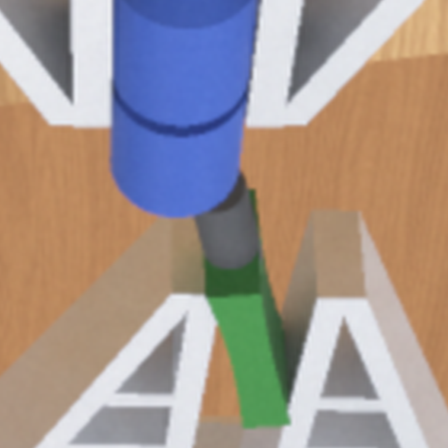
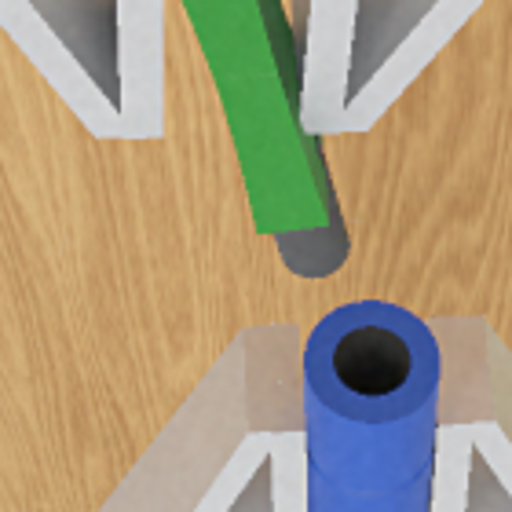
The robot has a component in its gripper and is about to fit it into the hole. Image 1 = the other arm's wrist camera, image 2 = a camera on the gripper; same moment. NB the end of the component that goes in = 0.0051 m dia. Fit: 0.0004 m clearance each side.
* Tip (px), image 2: (315,249)

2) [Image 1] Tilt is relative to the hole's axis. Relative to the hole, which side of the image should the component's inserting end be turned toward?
Right
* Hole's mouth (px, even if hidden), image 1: (174,160)

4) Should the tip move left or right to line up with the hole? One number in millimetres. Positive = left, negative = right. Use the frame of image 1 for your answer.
3.5

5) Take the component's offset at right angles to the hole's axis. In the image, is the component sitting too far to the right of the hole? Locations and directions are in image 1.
Yes
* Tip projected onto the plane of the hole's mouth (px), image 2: (315,318)
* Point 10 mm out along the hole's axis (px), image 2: (374,296)

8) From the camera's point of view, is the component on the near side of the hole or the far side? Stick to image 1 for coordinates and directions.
The far side.

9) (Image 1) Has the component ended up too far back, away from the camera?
Yes
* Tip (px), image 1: (216,186)
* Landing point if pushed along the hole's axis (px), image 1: (222,120)
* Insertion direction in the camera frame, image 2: [0.07, 0.58, 0.81]
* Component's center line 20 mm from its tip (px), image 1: (241,286)
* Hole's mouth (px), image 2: (372,360)
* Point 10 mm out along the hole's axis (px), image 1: (170,222)
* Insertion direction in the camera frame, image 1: [0.00, -0.57, -0.82]
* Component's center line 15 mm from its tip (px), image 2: (278,132)
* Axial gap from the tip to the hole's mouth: 10.5 mm

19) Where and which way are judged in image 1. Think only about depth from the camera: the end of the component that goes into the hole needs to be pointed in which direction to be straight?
Away from the camera

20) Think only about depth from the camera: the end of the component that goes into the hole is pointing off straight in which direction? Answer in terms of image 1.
Toward the camera

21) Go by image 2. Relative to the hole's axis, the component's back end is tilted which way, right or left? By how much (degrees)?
9° left
